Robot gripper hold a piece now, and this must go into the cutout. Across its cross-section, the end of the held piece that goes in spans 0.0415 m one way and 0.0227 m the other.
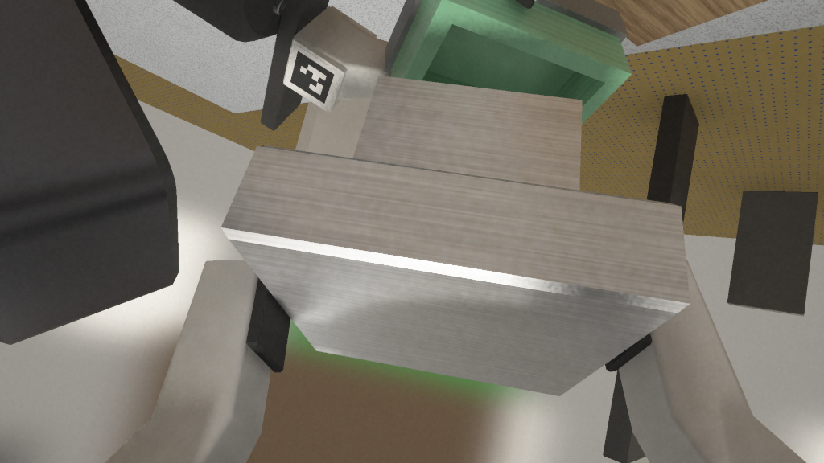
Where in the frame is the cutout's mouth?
(506, 91)

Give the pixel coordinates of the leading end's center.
(473, 125)

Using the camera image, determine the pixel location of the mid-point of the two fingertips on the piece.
(443, 280)

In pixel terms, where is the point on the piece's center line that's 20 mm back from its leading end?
(460, 199)

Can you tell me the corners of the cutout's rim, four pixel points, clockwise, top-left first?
(452, 23), (605, 82), (548, 142), (411, 98)

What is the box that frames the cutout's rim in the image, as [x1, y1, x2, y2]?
[411, 23, 605, 142]

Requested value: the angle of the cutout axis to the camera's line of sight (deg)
43

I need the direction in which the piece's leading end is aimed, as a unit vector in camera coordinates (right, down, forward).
[0.19, -0.86, 0.47]

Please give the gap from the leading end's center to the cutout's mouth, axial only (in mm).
15.8

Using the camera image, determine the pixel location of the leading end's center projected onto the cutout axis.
(513, 138)

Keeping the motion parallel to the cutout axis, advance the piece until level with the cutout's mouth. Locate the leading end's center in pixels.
(469, 77)

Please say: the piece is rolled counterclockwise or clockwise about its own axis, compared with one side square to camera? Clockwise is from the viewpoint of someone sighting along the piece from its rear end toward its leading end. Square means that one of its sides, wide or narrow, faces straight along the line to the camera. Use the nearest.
counterclockwise

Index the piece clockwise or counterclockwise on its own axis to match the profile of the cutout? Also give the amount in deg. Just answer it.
23° clockwise

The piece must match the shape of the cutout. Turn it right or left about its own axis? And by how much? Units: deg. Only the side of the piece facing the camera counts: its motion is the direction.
23° right

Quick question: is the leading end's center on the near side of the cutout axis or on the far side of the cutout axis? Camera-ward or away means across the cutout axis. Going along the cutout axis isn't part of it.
near side

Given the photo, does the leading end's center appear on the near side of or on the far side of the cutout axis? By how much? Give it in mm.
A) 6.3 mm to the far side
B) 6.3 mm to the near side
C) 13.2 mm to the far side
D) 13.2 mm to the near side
B

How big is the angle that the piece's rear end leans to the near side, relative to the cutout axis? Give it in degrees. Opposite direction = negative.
-1
